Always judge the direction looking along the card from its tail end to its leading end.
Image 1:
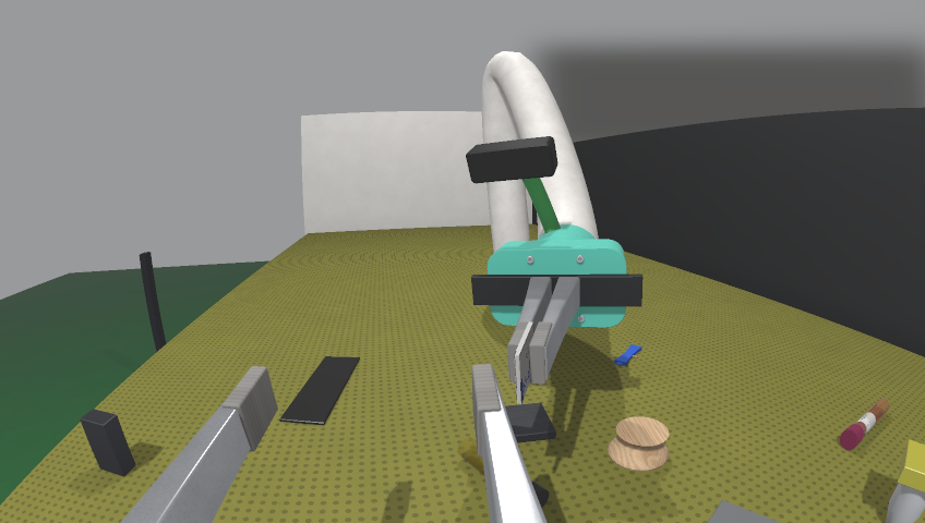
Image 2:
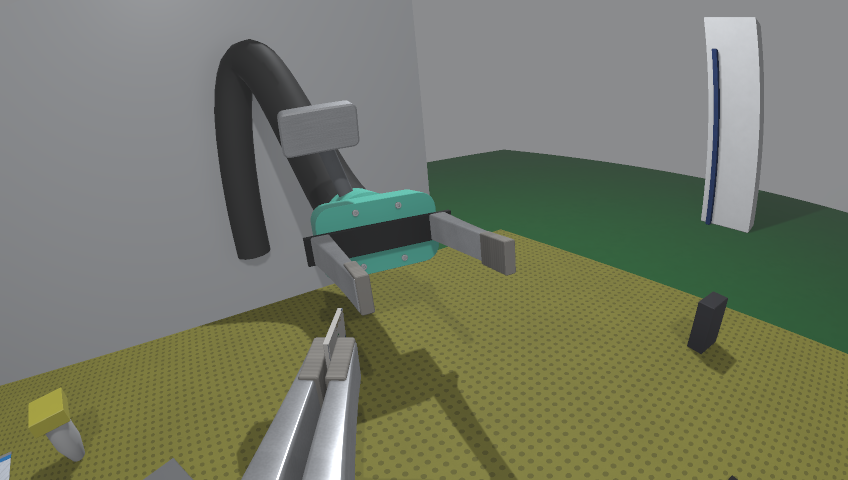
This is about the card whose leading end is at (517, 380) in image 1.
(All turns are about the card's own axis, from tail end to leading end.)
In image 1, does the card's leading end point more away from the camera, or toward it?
toward
